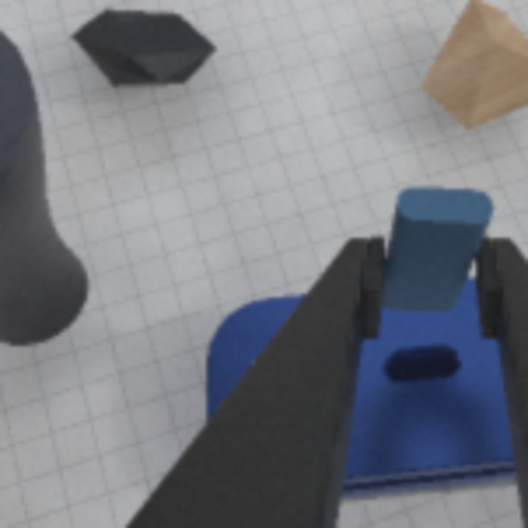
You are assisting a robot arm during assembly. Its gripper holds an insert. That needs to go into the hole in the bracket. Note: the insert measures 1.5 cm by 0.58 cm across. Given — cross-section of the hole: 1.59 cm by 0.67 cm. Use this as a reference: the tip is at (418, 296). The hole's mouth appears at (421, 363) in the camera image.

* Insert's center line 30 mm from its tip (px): (439, 225)
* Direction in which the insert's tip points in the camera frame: [-0.12, 0.43, 0.89]
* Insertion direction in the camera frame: [0.01, 0.42, 0.91]
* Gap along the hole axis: 29.2 mm
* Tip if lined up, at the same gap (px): (419, 315)
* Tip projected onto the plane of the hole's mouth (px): (420, 346)

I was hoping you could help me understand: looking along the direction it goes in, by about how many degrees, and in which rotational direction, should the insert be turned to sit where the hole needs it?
6° counterclockwise

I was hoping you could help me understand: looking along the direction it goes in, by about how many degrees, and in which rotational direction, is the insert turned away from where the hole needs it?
6° clockwise

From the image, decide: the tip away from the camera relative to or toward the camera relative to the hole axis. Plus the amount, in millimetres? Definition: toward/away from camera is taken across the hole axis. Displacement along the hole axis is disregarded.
Away, 3.8 mm
